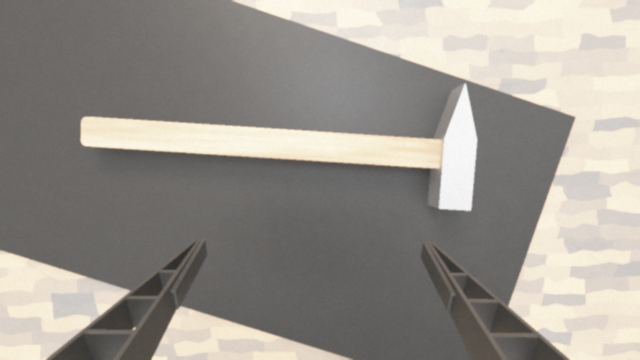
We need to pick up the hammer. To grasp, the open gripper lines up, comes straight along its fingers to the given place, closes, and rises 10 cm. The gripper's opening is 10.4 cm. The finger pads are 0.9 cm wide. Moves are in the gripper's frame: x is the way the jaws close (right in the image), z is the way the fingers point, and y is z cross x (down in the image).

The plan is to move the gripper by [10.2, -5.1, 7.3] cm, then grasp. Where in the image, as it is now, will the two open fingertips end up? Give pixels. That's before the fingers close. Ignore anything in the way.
[394, 115] and [555, 118]

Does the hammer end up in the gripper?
No.
